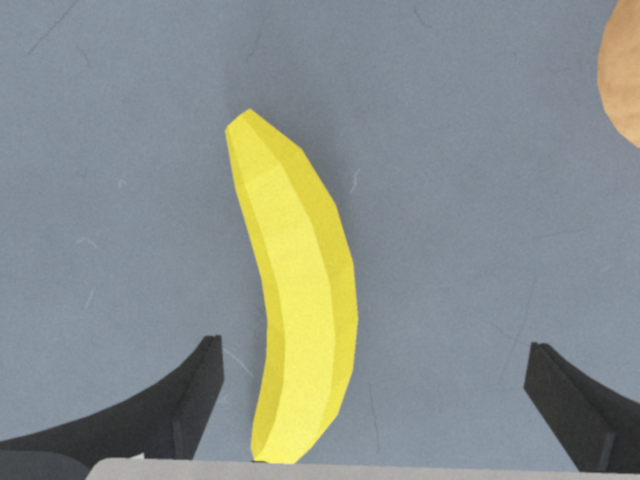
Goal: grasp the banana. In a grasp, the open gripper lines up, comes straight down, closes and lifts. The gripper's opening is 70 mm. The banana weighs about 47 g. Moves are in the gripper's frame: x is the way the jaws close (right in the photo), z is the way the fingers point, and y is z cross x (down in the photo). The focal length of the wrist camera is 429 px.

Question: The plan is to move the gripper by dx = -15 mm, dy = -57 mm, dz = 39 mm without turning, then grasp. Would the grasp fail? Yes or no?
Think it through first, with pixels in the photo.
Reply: Open fingertips: (192, 102) and (443, 104)
Their height above the table: 8 mm
Way in: clear.
The fingers overlap it by 3 mm from their tips.
They only catch its edge, so the first finger pushes it aside.
Answer: Yes
